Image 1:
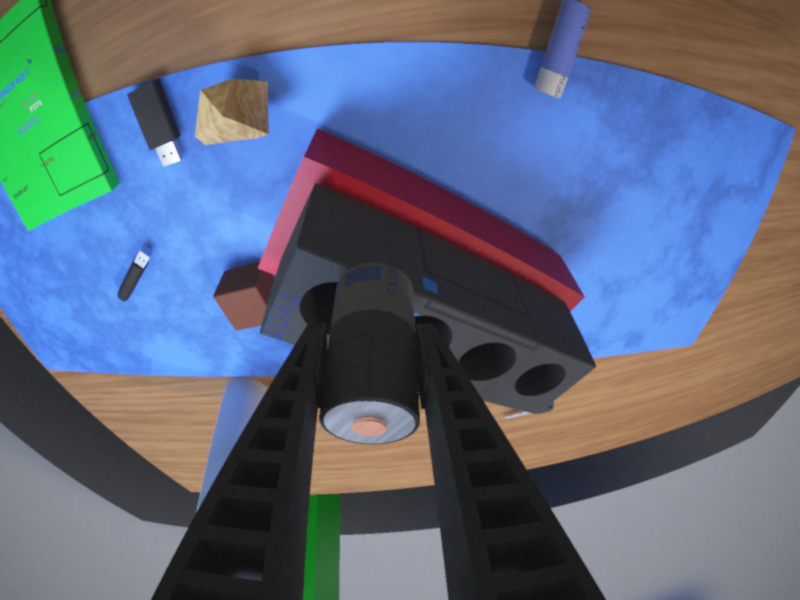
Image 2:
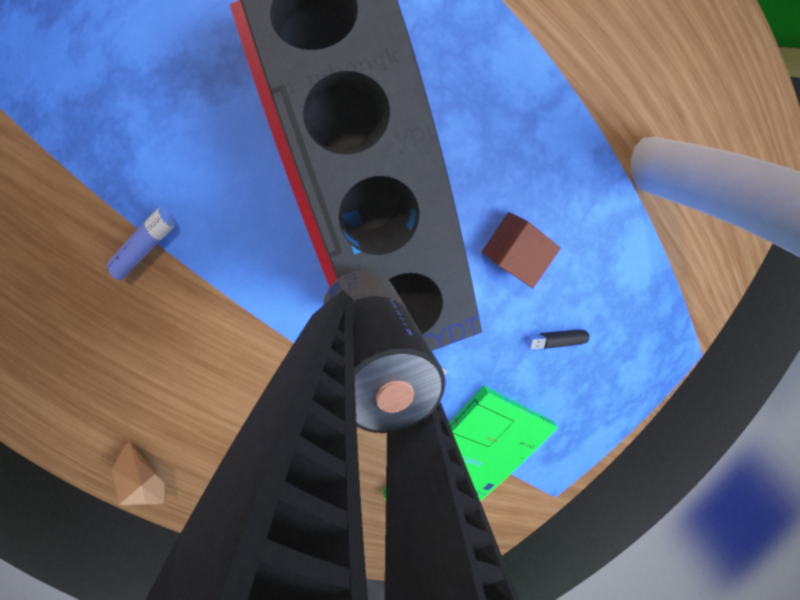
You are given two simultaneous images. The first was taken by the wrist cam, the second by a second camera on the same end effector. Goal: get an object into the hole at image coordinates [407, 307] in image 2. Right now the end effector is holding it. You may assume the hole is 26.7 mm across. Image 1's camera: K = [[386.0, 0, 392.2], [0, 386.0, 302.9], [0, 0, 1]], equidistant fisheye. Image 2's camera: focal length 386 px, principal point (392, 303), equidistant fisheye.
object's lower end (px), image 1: (374, 291)
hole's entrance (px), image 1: (335, 310)
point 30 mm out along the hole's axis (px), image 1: (330, 377)
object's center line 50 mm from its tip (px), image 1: (369, 424)
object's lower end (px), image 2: (360, 304)
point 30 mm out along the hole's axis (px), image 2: (429, 351)
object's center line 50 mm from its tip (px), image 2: (394, 395)
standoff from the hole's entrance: 0.16 cm
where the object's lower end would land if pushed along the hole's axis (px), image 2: (360, 302)
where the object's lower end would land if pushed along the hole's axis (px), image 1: (374, 288)
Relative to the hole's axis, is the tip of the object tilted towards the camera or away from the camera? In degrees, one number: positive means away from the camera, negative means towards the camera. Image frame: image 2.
-1
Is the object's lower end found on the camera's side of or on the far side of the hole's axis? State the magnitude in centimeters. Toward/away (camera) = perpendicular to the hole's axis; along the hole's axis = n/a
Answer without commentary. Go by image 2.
camera's side, 0.84 cm
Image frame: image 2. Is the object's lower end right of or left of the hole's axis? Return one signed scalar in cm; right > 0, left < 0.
-1.53
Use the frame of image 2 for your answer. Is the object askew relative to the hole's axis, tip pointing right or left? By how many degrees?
left, 3°
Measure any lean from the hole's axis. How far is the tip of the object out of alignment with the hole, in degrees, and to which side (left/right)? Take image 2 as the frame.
3 degrees, left
